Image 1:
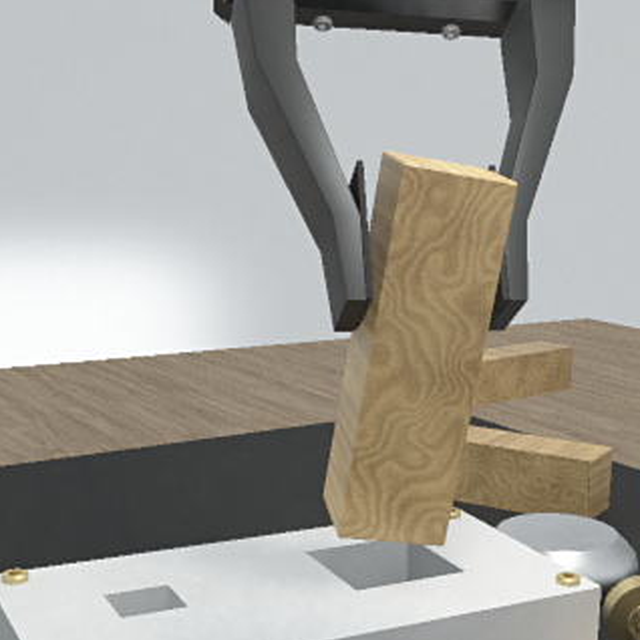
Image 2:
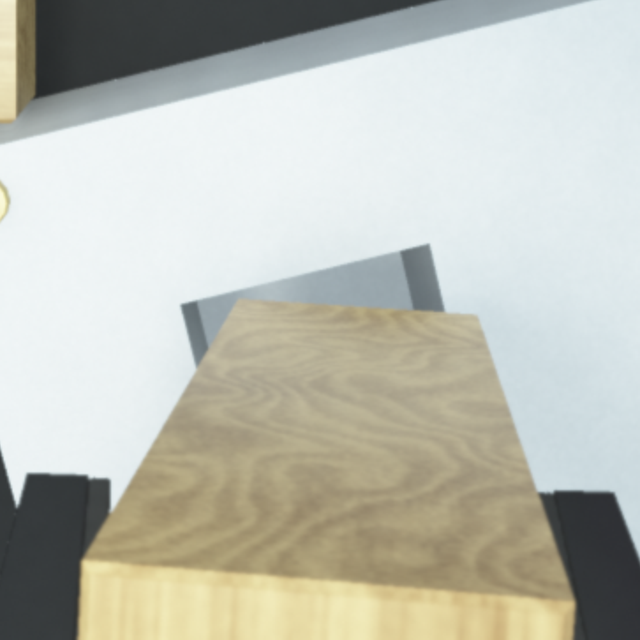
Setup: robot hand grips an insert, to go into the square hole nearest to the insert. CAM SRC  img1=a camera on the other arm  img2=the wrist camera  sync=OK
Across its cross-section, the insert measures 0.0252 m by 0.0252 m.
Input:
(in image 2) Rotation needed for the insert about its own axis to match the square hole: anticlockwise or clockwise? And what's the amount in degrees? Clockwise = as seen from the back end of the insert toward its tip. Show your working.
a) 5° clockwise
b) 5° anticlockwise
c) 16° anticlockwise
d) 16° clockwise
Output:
Across its tip, its midline runs from [238, 414] to [464, 431]
Matched to the square hole, that would run from [241, 445] to [462, 399]
So it's rolled about 16° clockwise
Final answer: c
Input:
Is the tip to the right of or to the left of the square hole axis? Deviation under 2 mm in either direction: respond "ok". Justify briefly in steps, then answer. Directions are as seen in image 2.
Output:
Tip at [350, 422], square hole at [333, 393]
Gap along the axis ≈ 10.1 mm
Pushed straight in, it lands at [340, 393]
Its miss has a component of 7.0 px to the right
Scale that way ≈ 8.85 px/mm
Offset = 7.0 / 8.85 = 0.8 mm
Final answer: ok
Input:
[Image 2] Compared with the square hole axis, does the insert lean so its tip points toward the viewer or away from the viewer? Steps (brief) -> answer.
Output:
If it were straight, the insert would be seen about 20° from end-on
It's seen about 14° from end-on
Its back end leans 20 - 14 = 6° toward the viewer, so its tip points away from the viewer
Final answer: away
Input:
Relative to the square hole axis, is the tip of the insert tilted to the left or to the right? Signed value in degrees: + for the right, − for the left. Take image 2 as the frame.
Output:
6
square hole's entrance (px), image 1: [384, 561]
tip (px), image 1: [381, 521]
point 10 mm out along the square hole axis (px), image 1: [385, 522]
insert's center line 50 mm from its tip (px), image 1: [419, 319]
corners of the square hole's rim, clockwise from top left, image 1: [304, 551], [408, 535], [465, 571], [356, 590]
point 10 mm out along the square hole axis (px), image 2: [342, 422]
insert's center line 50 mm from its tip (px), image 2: [334, 585]
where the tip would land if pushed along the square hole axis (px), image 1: [380, 561]
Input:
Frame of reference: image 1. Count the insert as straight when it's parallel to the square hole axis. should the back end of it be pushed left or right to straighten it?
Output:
left
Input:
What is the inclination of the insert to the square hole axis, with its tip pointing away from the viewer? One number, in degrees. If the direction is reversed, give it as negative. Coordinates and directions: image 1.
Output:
3
